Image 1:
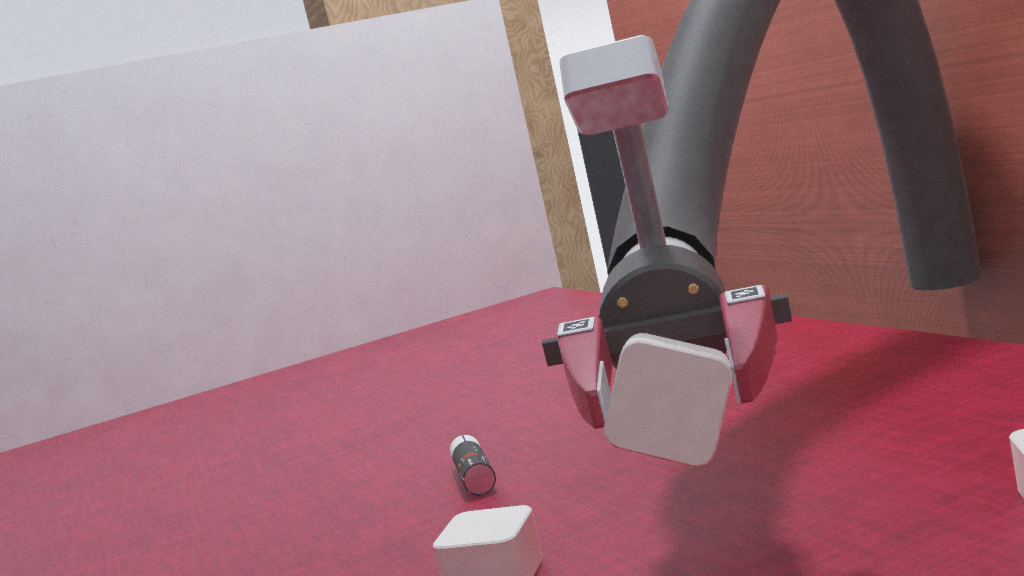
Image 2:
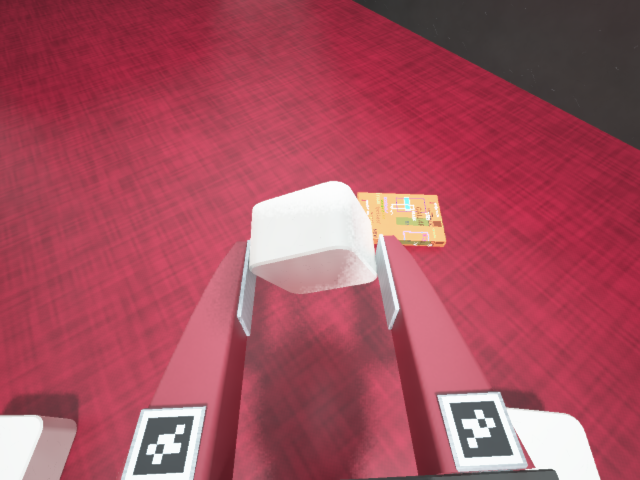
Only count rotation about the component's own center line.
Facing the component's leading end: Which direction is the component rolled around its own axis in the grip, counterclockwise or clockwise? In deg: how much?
clockwise, 24 degrees
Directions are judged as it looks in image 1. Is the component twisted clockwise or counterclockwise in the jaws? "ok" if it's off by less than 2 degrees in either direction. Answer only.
clockwise
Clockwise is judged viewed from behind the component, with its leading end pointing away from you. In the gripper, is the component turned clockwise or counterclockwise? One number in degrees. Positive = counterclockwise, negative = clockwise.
24
